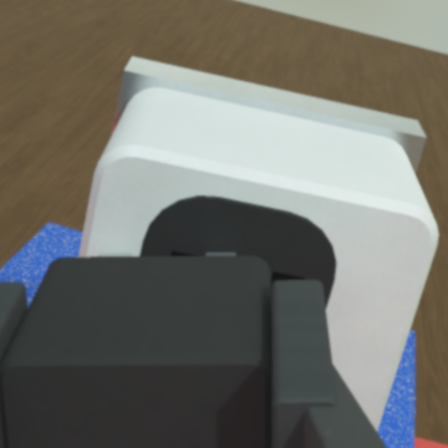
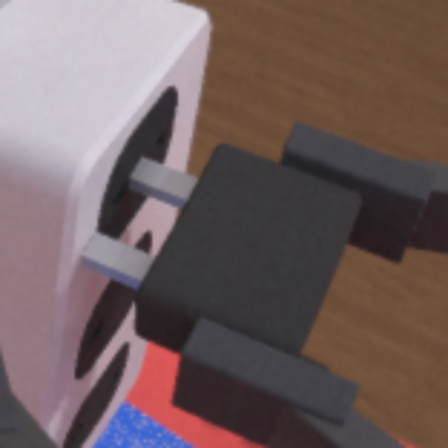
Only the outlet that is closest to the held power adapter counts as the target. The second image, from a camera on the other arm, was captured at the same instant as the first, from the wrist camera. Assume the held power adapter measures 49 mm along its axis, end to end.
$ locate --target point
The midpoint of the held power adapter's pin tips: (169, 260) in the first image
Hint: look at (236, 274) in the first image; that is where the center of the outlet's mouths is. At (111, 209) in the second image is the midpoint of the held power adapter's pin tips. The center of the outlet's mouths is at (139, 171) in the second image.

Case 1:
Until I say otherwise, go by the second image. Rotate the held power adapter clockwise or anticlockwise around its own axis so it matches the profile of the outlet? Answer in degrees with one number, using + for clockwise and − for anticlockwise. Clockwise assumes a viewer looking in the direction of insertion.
+13

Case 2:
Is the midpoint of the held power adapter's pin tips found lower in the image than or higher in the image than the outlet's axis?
Lower

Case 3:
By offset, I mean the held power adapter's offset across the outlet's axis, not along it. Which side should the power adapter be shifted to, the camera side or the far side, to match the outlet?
The far side, 10.8 mm.

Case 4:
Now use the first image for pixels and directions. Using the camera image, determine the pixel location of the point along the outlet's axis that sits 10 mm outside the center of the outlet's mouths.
(234, 299)

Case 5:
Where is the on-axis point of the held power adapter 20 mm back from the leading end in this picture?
(158, 312)

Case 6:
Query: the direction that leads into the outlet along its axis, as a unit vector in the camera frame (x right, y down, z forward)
[-0.02, -0.28, 0.96]

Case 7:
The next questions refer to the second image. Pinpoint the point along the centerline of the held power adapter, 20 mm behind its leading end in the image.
(196, 243)

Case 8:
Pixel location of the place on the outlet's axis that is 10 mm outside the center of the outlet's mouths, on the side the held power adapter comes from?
(179, 187)

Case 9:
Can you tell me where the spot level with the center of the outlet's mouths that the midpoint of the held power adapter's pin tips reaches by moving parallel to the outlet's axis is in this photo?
(110, 208)

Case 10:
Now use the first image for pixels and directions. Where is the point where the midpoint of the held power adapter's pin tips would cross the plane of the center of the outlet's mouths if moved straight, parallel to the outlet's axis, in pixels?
(169, 259)

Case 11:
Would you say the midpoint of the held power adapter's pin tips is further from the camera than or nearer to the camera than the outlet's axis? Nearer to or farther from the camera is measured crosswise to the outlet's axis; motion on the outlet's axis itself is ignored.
Nearer

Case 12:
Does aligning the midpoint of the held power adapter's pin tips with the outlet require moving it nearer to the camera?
No
